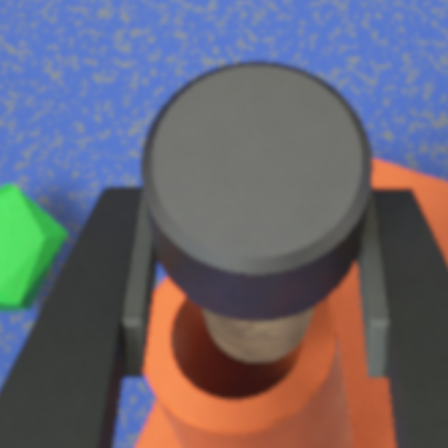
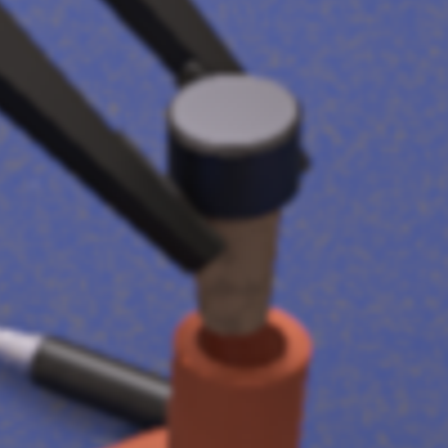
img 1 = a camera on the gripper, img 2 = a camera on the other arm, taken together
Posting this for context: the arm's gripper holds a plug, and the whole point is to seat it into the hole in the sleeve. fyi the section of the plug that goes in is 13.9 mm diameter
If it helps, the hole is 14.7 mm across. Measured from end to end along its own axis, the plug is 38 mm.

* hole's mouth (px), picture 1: [237, 334]
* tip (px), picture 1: [258, 310]
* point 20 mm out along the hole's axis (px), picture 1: [214, 265]
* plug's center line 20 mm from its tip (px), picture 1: [257, 239]
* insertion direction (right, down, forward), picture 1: [0.07, 0.51, 0.86]
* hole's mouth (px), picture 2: [241, 340]
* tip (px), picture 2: [233, 311]
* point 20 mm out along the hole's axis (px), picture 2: [251, 236]
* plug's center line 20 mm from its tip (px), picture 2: [233, 208]
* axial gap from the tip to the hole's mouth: 7.5 mm
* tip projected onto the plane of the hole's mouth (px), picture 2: [230, 349]
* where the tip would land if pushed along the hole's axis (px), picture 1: [265, 334]
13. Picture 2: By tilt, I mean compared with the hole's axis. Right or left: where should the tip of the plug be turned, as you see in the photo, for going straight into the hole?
left
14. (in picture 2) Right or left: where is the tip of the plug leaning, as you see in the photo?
right
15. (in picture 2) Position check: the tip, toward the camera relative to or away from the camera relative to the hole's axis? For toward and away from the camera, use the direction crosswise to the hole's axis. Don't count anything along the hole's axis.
toward
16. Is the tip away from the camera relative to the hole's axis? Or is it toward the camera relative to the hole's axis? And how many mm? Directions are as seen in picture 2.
2.6 mm toward
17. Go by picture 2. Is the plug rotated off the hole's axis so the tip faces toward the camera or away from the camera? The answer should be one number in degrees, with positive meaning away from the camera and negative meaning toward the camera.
4
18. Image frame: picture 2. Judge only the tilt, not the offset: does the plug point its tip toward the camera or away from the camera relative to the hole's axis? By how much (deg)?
4 degrees away
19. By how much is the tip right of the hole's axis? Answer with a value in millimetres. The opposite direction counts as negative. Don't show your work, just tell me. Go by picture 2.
-1.6
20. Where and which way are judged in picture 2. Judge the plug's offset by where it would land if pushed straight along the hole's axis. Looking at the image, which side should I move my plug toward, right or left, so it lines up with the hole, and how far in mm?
Right, 1.6 mm
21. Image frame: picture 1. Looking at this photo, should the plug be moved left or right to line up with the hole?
It should be moved left.
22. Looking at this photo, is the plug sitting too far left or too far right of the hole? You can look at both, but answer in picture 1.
It's sitting too far right.
